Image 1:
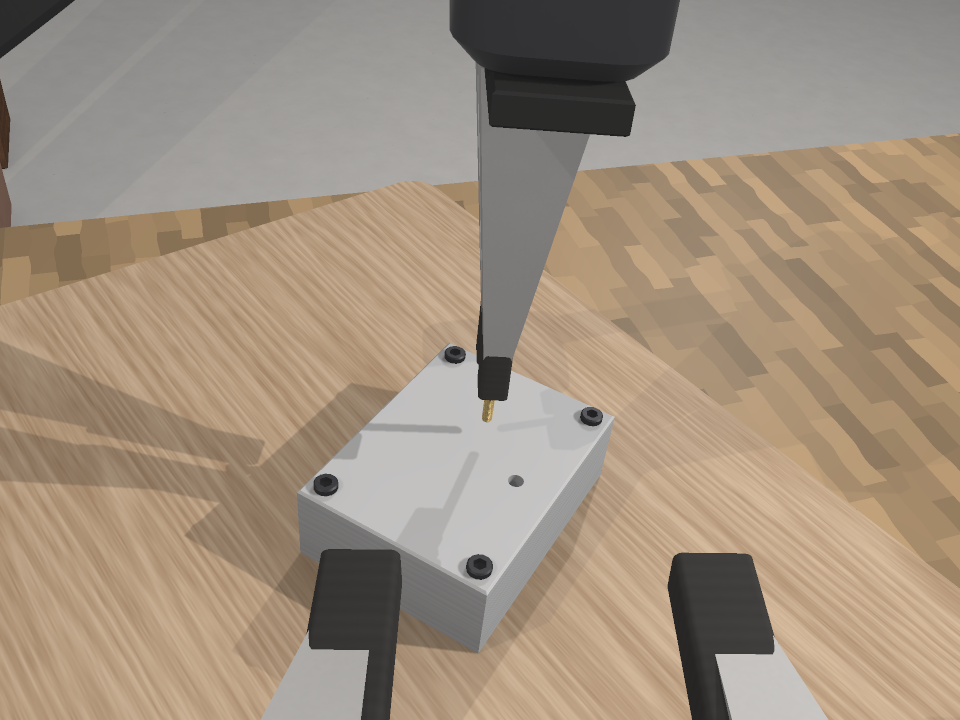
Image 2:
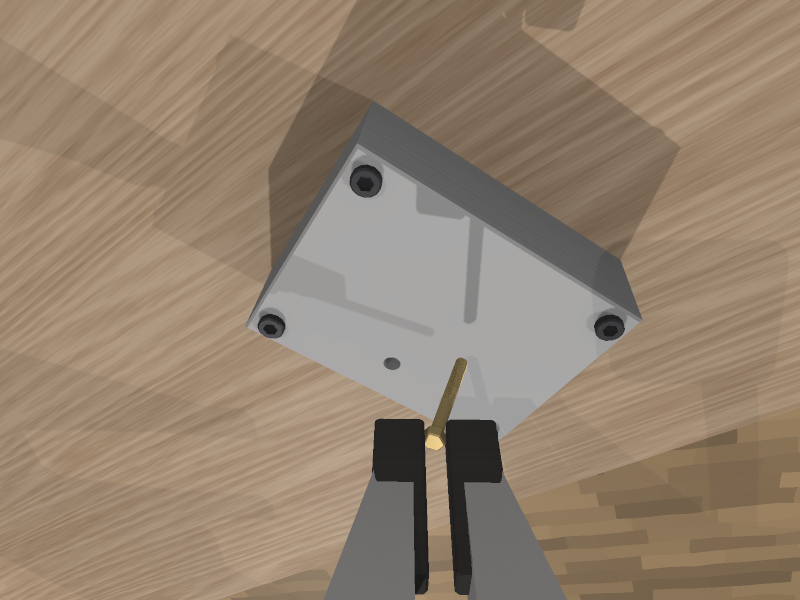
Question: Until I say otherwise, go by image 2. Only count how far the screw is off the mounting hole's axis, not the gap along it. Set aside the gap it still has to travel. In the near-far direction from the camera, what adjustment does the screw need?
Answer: Move it farther from the camera.
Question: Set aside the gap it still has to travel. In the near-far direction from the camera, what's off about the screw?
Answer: It's too near the camera.
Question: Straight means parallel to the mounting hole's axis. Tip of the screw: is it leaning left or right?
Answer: Right.
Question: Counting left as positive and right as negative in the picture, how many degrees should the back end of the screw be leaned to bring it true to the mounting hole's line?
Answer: -13°
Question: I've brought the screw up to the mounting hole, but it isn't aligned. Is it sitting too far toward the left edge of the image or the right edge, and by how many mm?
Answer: The right edge, 17 mm
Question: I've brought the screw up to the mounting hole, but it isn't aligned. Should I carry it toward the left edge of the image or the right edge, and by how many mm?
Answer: The left edge, 17 mm
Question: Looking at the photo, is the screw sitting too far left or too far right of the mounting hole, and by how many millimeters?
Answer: Too far right, 17 mm
